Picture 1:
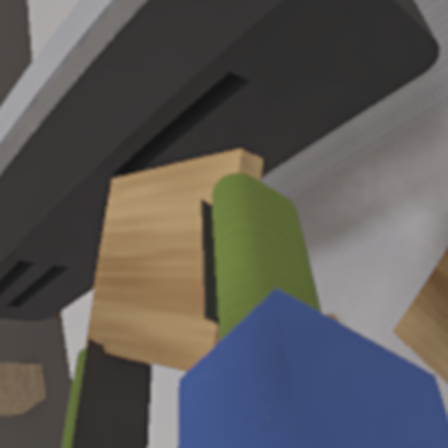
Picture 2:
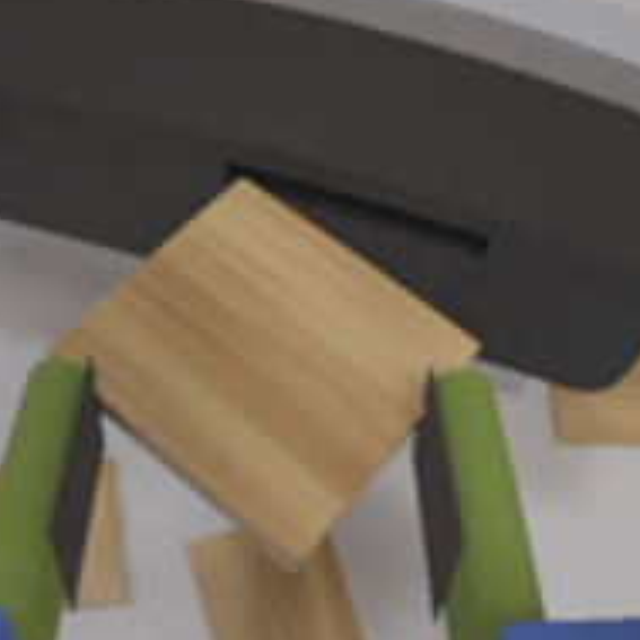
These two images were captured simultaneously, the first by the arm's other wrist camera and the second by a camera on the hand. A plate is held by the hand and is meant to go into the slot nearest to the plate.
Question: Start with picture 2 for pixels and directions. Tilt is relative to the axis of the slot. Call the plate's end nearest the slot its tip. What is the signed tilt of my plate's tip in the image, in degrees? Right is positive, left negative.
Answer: 22°
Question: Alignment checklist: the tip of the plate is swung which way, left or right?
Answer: right
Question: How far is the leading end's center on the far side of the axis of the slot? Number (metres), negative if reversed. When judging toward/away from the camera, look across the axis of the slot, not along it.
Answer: -0.005
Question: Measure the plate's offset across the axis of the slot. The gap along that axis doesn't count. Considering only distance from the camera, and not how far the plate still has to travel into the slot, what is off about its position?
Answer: It is too close to the camera
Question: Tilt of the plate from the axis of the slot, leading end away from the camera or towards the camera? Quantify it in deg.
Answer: away, 3°
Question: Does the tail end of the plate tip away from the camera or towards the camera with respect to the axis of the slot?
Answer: towards
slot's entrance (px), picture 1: (175, 130)
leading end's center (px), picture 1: (178, 169)
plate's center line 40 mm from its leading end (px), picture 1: (152, 332)
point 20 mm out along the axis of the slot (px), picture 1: (187, 194)
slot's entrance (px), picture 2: (355, 207)
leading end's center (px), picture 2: (354, 267)
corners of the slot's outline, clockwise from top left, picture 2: (225, 160), (492, 237), (482, 258), (225, 183)
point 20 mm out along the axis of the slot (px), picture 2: (325, 295)
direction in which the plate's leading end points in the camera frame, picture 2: [0.65, -0.67, 0.35]
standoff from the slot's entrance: 0.016 m
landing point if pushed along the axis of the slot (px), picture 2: (377, 197)
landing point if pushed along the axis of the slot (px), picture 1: (169, 118)
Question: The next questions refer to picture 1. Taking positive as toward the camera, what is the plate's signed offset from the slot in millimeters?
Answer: +6 mm
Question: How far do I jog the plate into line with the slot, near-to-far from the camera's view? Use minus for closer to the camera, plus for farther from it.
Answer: +6 mm
